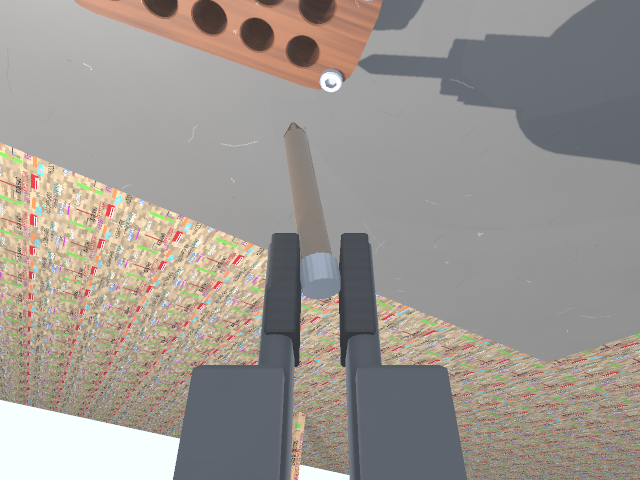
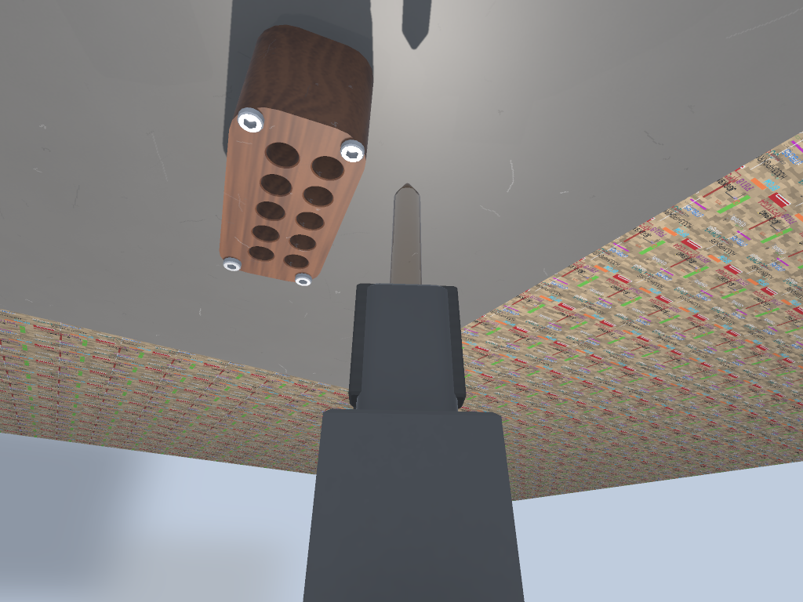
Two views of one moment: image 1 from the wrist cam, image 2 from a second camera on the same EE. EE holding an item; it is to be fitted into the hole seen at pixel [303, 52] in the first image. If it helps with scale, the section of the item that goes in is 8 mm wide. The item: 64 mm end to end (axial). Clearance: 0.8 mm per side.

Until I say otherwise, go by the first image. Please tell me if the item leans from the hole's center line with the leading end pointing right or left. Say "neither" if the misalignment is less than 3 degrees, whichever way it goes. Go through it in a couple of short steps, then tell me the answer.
Leading end at (293, 124)
50 mm back along its center line: (314, 242)
If it were straight, that would be at (267, 243)
The difference has a component of 45.3 px right
At about 3.79 px/mm, that's 45.3 / 3.79 = 12.0 mm
Its tail end leans asin(12.0 / 50) = 14° that way, so its leading end points left
Answer: Left
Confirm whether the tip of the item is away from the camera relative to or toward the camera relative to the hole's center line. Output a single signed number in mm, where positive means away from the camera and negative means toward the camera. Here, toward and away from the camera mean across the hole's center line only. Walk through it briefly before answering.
The first image: leading end at (293, 124), hole at (303, 52)
The second image: leading end at (407, 185), hole at (327, 168)
Let g be the gap along the axis, d the offset away from the first image's camera, and s the offset to the right in the first image
s ≈ 1.8 mm
In the first image it looks 22.3 mm out along the axis: 0.5 g + 0.87 d - 0.01 s = 22.3
In the second image it looks 0.4 mm out along the axis: 0.72 g + 0.03 d - 0.7 s = 0.4
Solving: g = 1.3 mm, d = 24.9 mm
Answer: 24.9
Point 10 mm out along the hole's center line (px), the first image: (298, 71)
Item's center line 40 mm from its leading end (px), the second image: (406, 272)
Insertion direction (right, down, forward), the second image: [0.03, -0.86, 0.51]
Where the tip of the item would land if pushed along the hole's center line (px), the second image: (407, 182)
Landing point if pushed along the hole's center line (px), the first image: (293, 121)
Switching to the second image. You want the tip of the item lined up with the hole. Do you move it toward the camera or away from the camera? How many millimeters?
Toward, 2.0 mm
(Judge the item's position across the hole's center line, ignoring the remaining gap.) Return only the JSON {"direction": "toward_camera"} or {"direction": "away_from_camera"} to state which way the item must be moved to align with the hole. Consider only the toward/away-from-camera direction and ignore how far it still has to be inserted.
{"direction": "toward_camera"}
